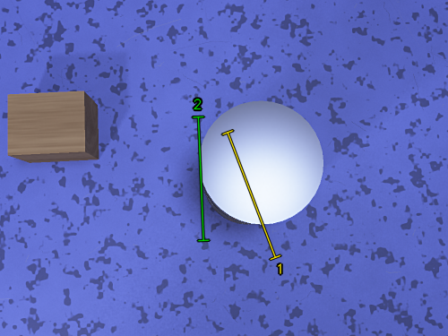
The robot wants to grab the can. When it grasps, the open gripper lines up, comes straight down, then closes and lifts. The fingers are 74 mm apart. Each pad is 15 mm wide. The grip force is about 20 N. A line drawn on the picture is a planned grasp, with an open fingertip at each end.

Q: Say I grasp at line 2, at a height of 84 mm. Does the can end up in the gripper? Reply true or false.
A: false
